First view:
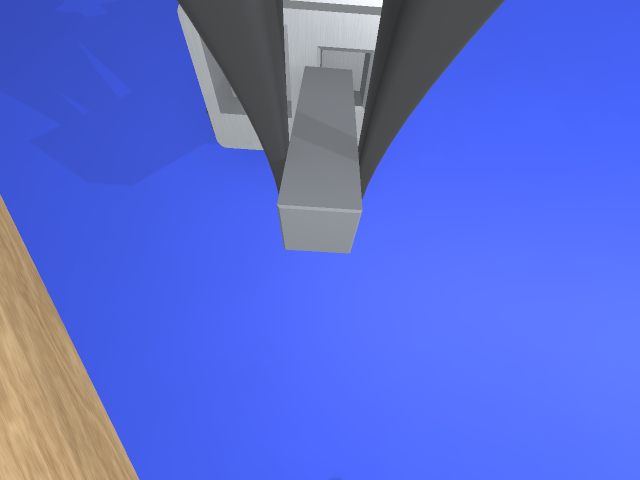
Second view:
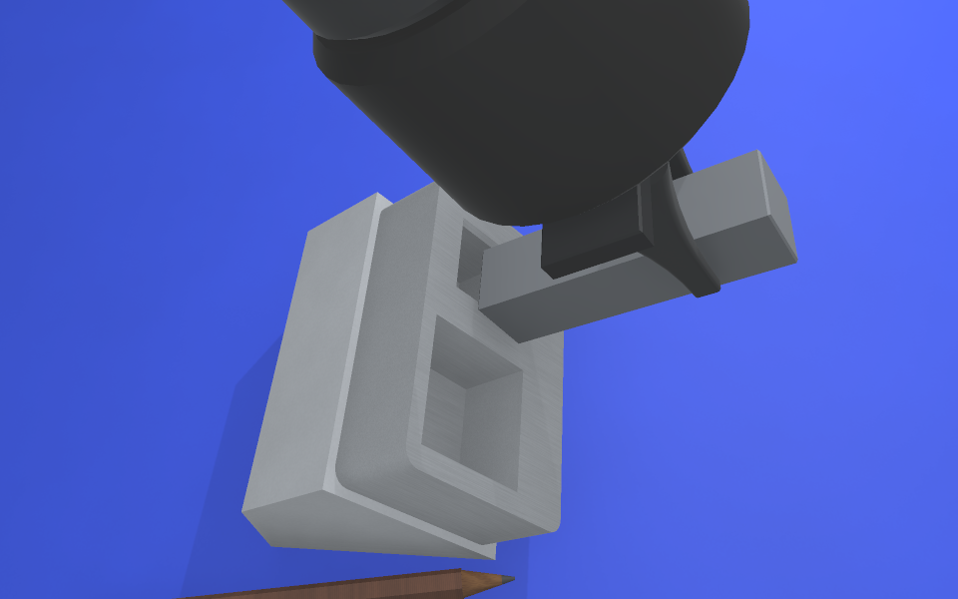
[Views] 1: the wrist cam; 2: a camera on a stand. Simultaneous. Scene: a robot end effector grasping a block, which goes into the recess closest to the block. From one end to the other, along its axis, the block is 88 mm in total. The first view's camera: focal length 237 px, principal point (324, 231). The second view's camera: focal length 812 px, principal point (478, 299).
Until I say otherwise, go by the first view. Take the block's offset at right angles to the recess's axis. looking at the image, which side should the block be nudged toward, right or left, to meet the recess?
right

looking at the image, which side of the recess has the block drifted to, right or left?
left

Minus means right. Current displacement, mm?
8.0 mm

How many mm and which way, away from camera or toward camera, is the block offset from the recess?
4.6 mm away from the camera.

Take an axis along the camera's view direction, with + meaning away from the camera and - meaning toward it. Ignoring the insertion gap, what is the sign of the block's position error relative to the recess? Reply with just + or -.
+

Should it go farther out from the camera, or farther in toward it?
Farther in toward the camera, 4.6 mm.

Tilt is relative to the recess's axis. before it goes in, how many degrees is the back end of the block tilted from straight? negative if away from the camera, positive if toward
-6°

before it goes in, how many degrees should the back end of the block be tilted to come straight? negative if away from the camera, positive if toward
+6°
